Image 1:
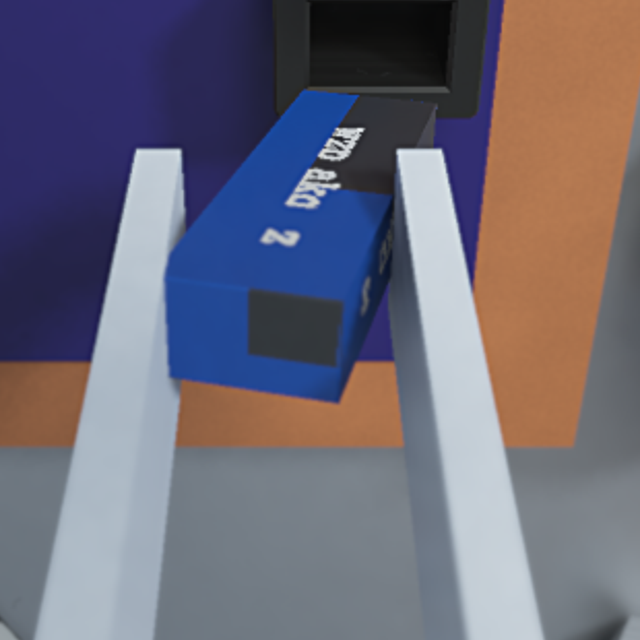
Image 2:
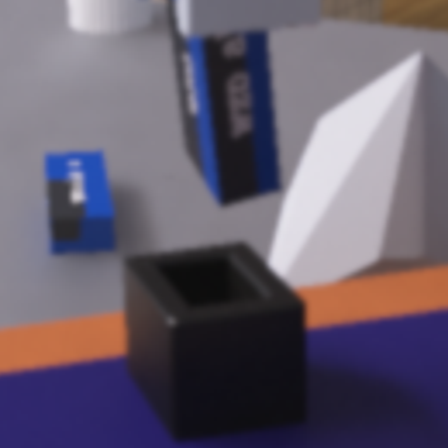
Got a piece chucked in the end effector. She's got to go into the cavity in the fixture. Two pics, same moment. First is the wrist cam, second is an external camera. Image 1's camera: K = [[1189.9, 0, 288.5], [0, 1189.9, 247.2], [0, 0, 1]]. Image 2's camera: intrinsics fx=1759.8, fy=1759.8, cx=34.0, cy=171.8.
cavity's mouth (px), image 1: (379, 47)
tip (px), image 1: (367, 134)
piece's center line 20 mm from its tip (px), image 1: (329, 198)
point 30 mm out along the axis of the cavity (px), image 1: (397, 170)
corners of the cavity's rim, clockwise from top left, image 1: (310, 5), (452, 5), (445, 88), (309, 88)
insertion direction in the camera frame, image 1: [0.00, -0.56, 0.83]
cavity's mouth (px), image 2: (211, 278)
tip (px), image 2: (232, 171)
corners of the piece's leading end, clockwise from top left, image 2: (185, 152), (244, 136), (282, 191), (220, 209)
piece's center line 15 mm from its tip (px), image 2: (223, 83)
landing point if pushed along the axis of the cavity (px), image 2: (234, 281)
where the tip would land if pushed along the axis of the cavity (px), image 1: (360, 68)
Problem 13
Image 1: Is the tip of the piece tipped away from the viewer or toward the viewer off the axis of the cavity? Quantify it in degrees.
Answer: 12° away
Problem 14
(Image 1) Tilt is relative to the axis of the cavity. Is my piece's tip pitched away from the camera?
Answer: Yes.
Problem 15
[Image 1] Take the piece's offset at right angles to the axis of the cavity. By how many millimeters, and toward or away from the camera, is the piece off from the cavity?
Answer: 2.5 mm away from the camera.
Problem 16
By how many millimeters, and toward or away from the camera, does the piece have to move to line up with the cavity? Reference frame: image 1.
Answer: 2.5 mm toward the camera.
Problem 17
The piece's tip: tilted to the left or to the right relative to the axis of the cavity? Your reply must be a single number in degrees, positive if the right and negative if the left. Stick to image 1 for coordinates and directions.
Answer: 13
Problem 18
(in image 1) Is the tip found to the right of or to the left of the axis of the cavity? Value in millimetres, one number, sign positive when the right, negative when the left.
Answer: -2.7
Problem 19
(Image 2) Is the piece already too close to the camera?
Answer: Yes
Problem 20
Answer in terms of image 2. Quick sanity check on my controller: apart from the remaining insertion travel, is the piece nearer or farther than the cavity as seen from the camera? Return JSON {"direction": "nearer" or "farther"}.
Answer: {"direction": "nearer"}
